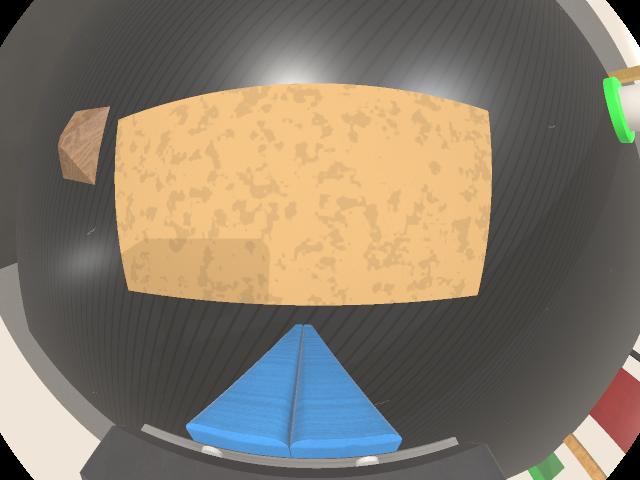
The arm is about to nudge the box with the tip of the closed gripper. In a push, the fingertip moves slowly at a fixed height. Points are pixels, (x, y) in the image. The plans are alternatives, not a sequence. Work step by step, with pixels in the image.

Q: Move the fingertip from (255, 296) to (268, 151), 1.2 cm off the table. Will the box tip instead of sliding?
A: Center of mass: (298, 194)
The push is 1.2 cm up, and the edge of the base is 3.1 cm past the center of mass.
Tipping takes table friction over about 2.6, and most tables have less.
Answer: No

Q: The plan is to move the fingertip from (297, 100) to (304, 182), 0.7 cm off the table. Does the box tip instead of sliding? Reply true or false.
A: Center of mass: (298, 194)
The push is 0.7 cm up, and the edge of the base is 2.7 cm past the center of mass.
Tipping takes table friction over about 3.9, and most tables have less.
Answer: false

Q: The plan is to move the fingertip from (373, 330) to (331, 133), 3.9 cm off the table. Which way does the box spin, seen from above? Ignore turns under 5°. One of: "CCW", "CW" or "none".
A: Center of mass: (298, 194)
Looking along the push, its line passes 1.5 cm right of the center of mass.
Pushing on the right turns it counterclockwise.
Answer: CCW
